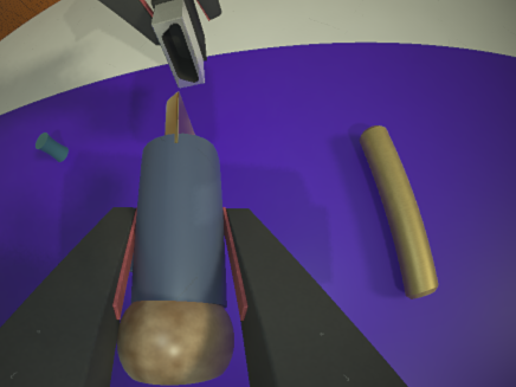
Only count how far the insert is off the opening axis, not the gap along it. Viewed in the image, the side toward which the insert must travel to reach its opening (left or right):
Left

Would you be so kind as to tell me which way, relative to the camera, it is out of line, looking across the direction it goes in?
Away from the camera

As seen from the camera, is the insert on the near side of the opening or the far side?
far

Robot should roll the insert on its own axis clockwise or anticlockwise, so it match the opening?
anticlockwise

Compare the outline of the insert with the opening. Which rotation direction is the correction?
Counterclockwise

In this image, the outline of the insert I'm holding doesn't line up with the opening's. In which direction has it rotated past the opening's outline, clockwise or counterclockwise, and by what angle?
Clockwise, 2°.
